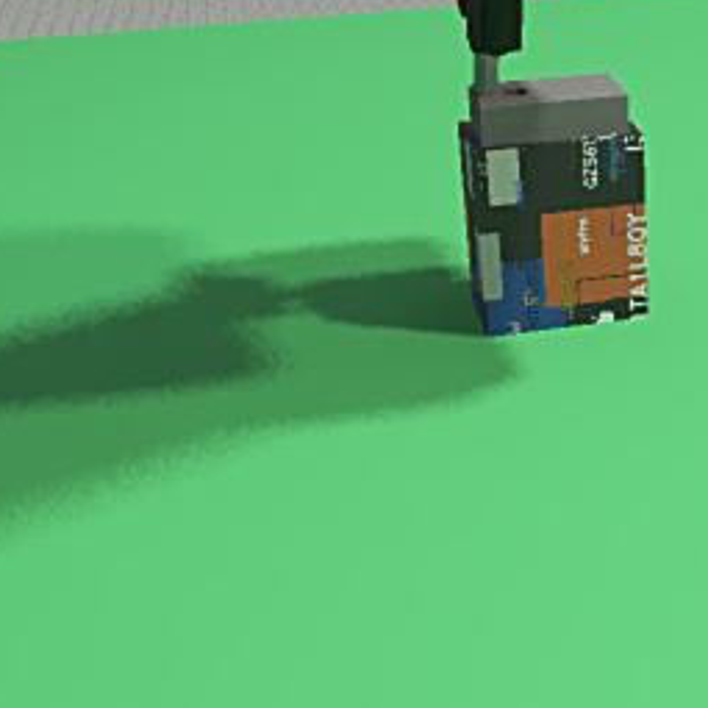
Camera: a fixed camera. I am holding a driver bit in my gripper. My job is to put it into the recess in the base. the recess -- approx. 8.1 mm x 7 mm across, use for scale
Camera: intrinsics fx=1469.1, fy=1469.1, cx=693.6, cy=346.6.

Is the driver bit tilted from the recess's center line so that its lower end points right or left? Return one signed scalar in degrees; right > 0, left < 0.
-5
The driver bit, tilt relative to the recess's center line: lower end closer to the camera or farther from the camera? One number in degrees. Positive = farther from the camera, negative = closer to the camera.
19
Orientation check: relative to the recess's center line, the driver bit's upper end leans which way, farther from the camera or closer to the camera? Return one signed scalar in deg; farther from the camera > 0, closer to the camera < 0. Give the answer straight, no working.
-19
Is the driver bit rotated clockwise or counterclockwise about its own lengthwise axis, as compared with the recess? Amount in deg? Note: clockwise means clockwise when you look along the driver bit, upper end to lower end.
Unclear from this view: somewhere between 14 degrees clockwise and 30 degrees counterclockwise. I'd look again from closer, or from another side.
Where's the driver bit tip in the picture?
(485, 88)
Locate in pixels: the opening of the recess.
(513, 92)
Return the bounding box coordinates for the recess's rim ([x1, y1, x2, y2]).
[498, 88, 528, 96]
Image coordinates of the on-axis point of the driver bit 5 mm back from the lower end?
(486, 71)
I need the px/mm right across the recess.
3.9
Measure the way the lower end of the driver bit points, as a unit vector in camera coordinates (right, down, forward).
[-0.12, 0.72, 0.69]
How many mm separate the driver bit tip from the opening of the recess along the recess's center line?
1.1 mm
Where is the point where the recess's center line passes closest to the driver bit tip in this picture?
(513, 87)
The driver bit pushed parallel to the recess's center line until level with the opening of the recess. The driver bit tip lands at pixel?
(485, 92)
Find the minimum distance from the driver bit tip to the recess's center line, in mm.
7.2 mm
